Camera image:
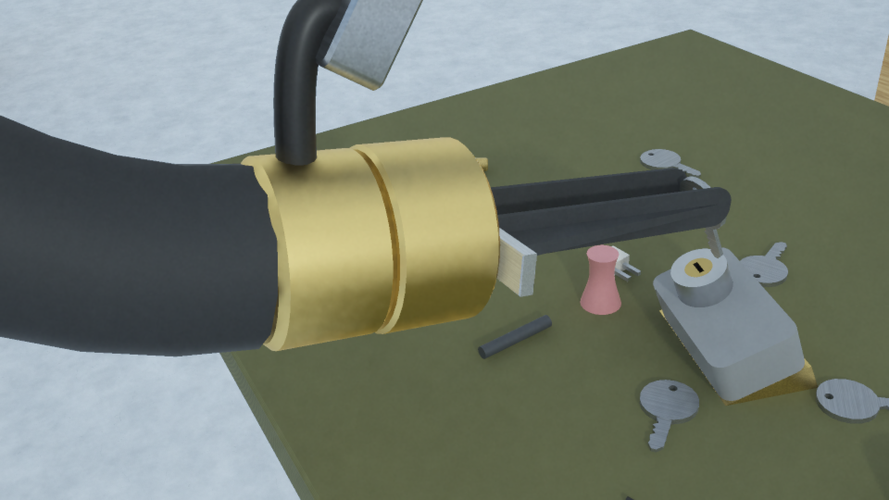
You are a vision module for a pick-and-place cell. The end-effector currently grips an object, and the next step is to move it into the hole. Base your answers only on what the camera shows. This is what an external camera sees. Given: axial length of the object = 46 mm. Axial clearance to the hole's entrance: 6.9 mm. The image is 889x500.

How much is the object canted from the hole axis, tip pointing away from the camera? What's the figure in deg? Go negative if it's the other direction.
-1
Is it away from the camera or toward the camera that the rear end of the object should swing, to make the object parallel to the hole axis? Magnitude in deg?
toward, 1 degree
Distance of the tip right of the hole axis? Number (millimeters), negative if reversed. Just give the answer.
9.9
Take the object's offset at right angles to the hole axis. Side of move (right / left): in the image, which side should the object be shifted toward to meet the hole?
Left
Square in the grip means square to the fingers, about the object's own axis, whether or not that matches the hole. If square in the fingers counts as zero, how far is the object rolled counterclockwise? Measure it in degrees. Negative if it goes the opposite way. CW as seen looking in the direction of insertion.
-1
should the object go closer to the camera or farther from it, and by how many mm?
farther from the camera, 4.1 mm
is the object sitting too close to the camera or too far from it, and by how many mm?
too close to the camera, 4.1 mm
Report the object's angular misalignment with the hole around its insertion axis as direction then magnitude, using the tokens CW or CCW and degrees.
CCW 16
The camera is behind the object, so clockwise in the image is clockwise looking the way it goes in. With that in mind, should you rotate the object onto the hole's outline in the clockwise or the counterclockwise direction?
Rotate it in the clockwise direction.
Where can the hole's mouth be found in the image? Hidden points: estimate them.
[698, 267]
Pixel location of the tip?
[717, 256]
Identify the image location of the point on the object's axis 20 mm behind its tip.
[708, 224]
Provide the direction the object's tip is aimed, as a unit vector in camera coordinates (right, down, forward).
[0.38, 0.75, 0.55]
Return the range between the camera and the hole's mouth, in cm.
45.2 cm
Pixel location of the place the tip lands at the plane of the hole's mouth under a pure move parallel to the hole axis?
[720, 267]
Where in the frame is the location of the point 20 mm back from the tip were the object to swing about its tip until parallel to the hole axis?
[708, 225]
